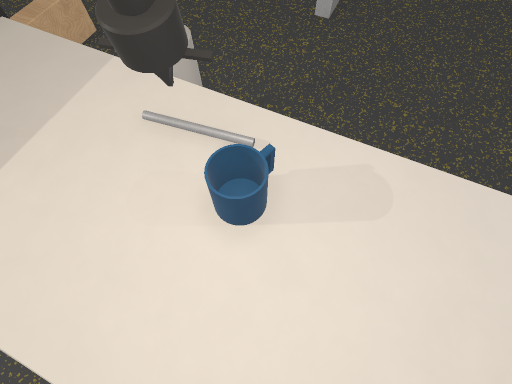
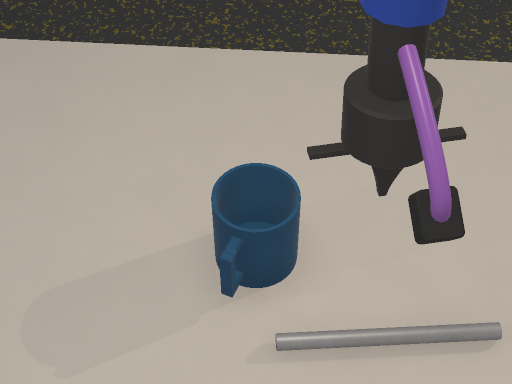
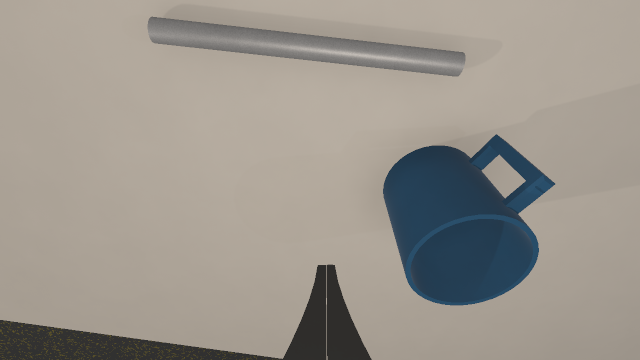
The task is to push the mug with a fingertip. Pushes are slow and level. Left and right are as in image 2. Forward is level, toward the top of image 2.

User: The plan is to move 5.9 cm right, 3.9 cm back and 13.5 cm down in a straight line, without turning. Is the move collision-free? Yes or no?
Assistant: Yes
